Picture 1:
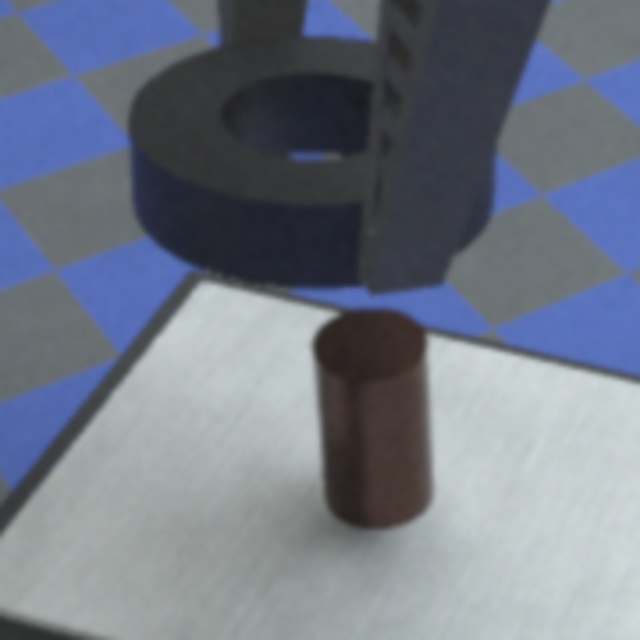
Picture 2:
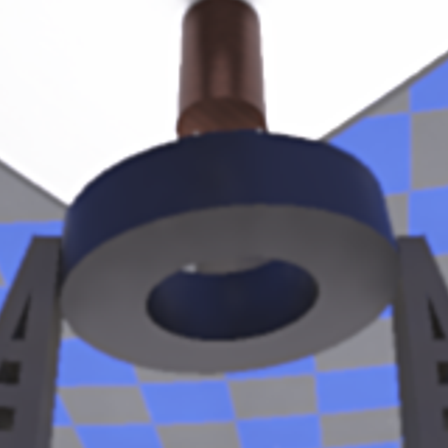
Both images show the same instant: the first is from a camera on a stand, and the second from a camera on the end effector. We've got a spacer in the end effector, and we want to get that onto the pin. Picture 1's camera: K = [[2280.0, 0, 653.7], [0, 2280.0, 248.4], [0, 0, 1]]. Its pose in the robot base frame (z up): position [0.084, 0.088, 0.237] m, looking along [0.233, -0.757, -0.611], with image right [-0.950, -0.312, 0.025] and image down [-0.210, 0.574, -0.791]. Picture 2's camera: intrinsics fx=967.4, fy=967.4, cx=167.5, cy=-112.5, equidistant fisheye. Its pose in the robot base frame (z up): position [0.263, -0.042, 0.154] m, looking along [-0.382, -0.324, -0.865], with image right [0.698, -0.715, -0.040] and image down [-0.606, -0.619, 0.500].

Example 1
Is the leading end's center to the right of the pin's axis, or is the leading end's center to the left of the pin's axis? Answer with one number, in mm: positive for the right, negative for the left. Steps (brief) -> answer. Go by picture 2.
Leading end at [225, 230], pin at [221, 131]
Gap along the axis ≈ 25.7 mm
Pushed straight on, it lands at [224, 105]
Its miss has a component of 2.8 px to the right
Scale that way ≈ 6.28 px/mm
Offset = 2.8 / 6.28 = 0.4 mm
Answer: 0.4
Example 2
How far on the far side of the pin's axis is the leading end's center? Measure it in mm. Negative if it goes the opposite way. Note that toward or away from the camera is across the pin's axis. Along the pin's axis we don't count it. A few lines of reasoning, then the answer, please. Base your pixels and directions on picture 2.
Picture 2: leading end at [225, 230], pin at [221, 131]
Picture 1: leading end at [315, 197], pin at [369, 343]
Let g be the gap along the axis, d the offset away from picture 2's camera, and s the offset to the right in picture 2
s ≈ 0.4 mm
In picture 2 it looks 13.9 mm out along the axis: 0.7 g + 0.71 d = 13.9
In picture 1 it looks -5.5 mm across the axis (right is positive): 0.94 d - 0.35 s = -5.5
Solving: g = 25.6 mm, d = -5.7 mm
Answer: -5.7
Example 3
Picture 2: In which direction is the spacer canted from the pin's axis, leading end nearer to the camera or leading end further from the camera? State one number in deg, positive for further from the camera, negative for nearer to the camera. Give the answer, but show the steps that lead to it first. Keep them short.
If it were straight, the spacer would be seen about 50° from end-on
It's seen about 56° from end-on
Its rear end leans 56 - 50 = 6° further from the camera, so its leading end points nearer to the camera
Answer: -6
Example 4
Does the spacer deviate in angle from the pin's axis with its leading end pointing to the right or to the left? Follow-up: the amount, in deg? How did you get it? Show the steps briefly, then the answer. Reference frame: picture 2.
Leading end at [225, 230]
10 mm back along its center line: [231, 291]
If it were straight, that would be at [225, 287]
The difference has a component of 6.6 px to the right
At about 7.66 px/mm, that's 6.6 / 7.66 = 0.9 mm
Its rear end leans asin(0.9 / 10) = 5° that way, so its leading end points to the left
Answer: left, 5 degrees
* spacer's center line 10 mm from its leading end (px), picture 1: [315, 126]
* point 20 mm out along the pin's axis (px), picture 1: [361, 223]
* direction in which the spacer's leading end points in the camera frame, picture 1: [-0.08, 0.86, 0.51]
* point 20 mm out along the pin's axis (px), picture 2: [221, 225]
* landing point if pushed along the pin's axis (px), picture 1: [328, 354]
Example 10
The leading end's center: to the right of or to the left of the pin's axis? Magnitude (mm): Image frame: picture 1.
left, 5.5 mm
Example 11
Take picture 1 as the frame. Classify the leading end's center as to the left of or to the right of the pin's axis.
left
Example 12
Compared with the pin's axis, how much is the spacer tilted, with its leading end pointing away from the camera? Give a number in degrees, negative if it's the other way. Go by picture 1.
-7
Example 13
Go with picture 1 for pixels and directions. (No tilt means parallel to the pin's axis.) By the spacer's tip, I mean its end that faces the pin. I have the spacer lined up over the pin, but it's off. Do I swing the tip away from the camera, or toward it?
Away from the camera.
